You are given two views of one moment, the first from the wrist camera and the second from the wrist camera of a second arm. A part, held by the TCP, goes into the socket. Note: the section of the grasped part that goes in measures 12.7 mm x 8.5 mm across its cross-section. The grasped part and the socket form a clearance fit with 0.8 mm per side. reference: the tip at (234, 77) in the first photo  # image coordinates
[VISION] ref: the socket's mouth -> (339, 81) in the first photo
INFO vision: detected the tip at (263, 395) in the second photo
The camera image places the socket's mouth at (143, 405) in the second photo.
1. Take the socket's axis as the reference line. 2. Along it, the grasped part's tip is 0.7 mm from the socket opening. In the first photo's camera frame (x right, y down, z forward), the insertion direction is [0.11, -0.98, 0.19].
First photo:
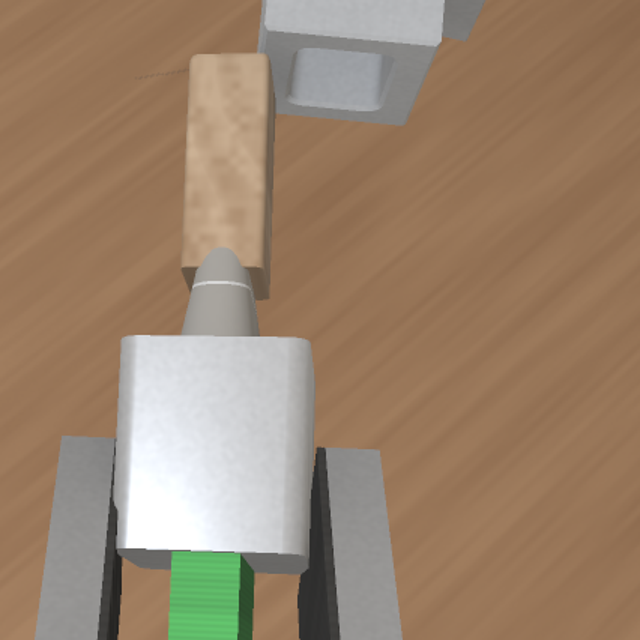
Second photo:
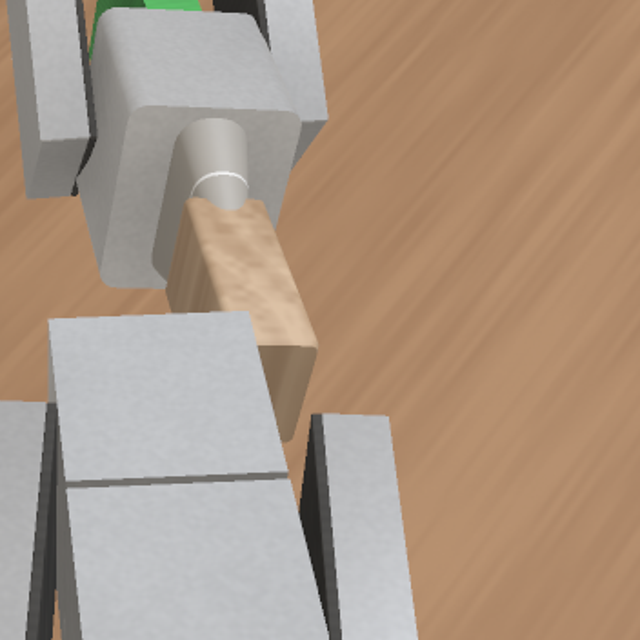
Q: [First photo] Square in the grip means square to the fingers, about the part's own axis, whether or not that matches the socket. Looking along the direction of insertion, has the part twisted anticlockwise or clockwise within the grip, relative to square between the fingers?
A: anticlockwise
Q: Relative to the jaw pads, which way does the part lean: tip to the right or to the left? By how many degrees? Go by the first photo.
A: 0°
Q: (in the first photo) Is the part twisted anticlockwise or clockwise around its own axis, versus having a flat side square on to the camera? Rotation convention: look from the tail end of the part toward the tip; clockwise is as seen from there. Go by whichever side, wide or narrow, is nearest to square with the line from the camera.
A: anticlockwise
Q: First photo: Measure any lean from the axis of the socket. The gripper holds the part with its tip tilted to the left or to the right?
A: The tip is tilted to the left.
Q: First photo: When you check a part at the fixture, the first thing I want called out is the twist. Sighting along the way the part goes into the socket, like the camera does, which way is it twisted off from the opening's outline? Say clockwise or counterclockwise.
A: counterclockwise
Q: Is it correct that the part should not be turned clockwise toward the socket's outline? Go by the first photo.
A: No
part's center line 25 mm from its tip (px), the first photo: (225, 298)
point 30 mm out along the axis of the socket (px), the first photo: (315, 347)
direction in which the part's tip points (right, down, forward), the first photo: [0.05, -0.98, 0.19]
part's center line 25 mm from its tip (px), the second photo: (211, 240)
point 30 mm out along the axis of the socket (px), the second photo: (113, 220)
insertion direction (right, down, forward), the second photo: [0.05, 0.65, -0.76]
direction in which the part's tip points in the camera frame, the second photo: [0.11, 0.64, -0.76]
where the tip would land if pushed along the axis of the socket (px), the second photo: (264, 400)
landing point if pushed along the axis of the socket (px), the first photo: (234, 71)
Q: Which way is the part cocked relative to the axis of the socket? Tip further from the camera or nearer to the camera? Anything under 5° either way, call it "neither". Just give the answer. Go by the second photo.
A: neither
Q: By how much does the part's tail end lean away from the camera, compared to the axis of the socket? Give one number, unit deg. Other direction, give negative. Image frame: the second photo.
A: -1
